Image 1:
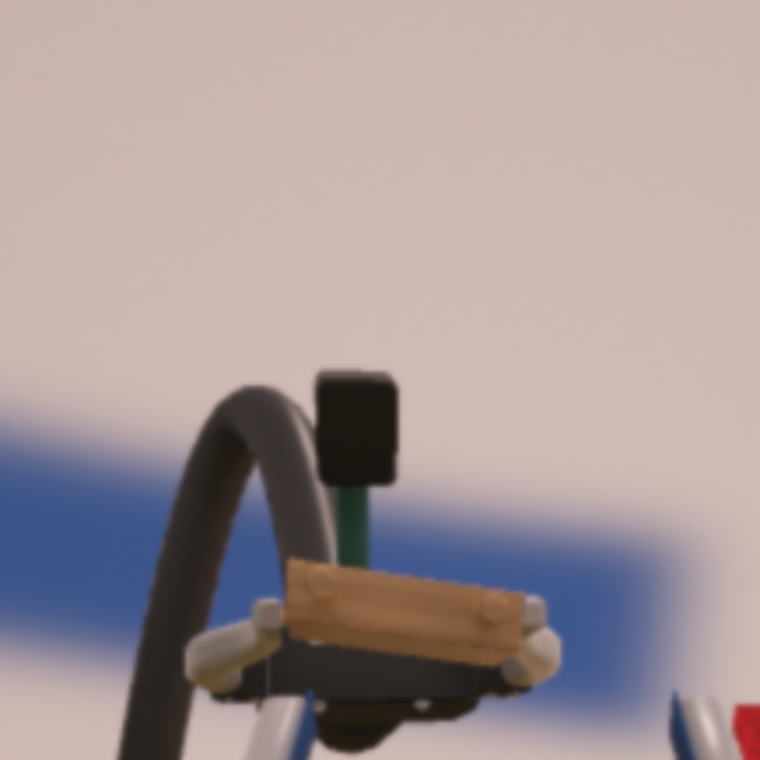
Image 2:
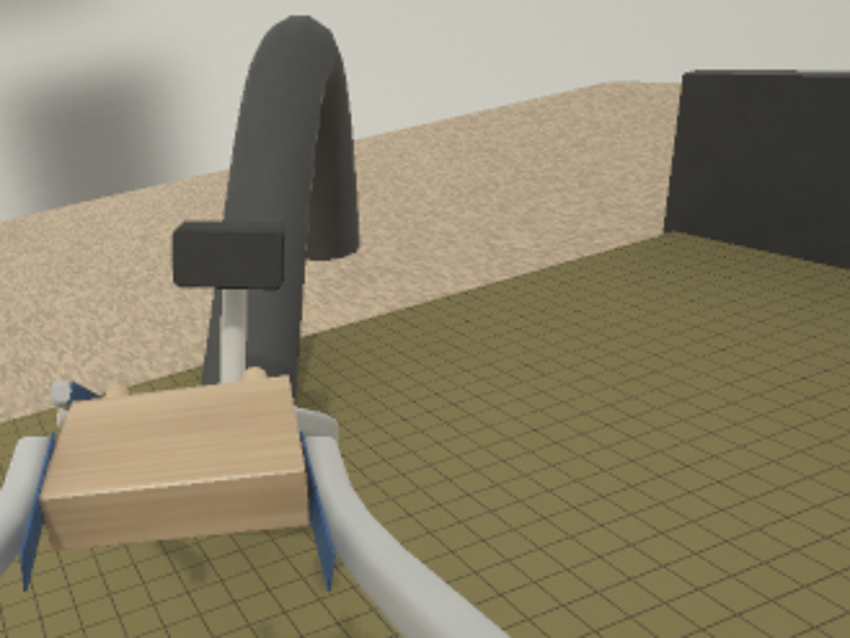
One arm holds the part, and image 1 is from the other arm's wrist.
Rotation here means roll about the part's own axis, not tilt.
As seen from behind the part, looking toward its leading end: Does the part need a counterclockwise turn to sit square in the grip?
no
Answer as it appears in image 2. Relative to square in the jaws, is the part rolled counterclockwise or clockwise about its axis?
counterclockwise
